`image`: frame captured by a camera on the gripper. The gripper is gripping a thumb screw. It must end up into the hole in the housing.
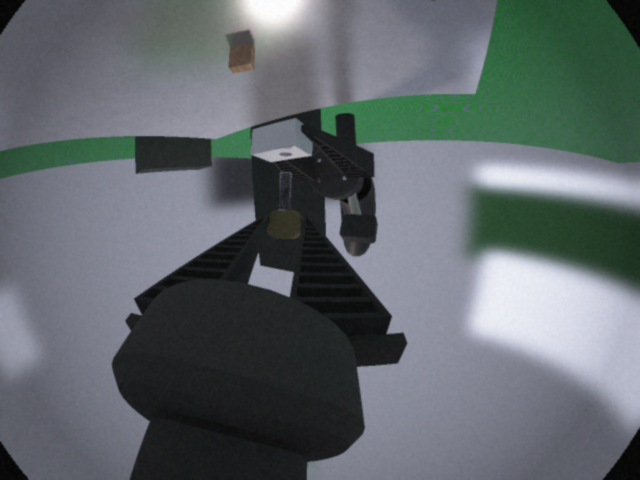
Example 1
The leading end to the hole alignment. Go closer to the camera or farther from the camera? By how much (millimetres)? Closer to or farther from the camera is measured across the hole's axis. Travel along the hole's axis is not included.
Unclear from this view: probably between 7 mm closer and 5 mm farther. I'd look again from closer, or from another side.
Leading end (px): (285,173)
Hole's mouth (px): (285,154)
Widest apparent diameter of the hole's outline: 14 px
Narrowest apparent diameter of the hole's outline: 4 px
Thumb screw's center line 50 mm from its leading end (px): (284,235)
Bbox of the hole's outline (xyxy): [278, 152, 292, 156]
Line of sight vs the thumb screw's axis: 78 degrees
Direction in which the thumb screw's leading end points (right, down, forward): [0.02, -1.00, -0.06]
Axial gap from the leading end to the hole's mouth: 15 mm
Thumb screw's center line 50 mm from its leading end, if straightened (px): (284,235)
